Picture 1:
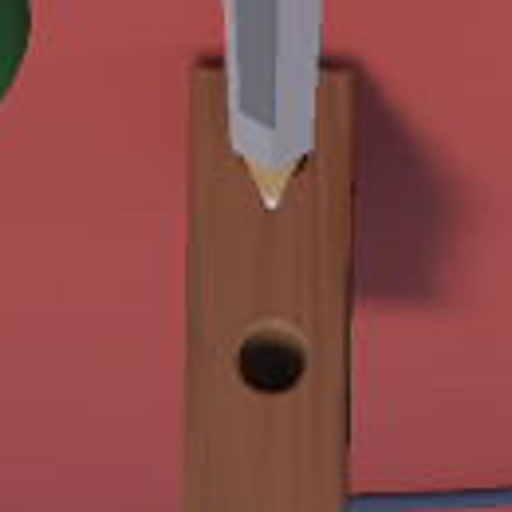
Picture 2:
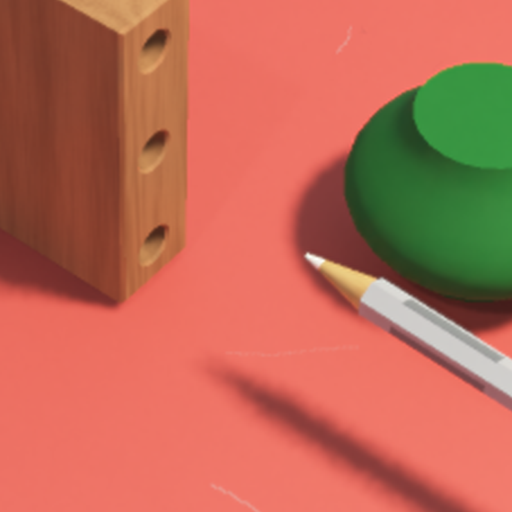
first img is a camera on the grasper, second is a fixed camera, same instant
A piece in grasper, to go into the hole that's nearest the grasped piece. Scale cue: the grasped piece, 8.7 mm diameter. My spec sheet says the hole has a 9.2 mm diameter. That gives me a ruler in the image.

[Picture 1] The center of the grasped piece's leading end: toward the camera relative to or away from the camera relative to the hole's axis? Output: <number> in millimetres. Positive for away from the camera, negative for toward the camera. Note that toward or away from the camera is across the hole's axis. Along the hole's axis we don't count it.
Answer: 4.2
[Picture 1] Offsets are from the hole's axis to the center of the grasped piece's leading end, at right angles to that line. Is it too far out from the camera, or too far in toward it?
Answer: Too far out from the camera, 4.2 mm.
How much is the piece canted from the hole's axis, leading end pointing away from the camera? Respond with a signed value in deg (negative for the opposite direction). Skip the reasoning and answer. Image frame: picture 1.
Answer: -2
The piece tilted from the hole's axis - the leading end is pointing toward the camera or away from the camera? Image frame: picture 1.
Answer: Toward
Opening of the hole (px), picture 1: (272, 357)
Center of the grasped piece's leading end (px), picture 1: (271, 204)
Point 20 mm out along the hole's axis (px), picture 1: (271, 309)
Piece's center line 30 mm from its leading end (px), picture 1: (272, 44)
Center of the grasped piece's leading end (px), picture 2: (306, 255)
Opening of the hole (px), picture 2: (154, 151)
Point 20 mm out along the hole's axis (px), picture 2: (228, 195)
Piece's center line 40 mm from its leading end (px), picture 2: (465, 356)
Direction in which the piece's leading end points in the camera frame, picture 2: [-0.80, -0.45, 0.41]
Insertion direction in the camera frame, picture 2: [-0.80, -0.42, 0.43]
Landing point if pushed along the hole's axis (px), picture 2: (154, 165)
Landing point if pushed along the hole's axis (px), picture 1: (272, 326)
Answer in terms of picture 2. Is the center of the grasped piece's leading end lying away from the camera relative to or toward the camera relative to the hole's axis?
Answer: Away
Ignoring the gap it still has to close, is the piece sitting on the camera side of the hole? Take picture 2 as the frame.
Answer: No
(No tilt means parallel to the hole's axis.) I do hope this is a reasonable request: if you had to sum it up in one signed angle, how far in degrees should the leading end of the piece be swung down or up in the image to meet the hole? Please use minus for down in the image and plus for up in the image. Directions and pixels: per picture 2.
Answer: -2°
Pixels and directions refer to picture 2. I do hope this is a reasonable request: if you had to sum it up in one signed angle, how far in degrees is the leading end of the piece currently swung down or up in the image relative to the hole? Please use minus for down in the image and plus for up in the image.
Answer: +2°
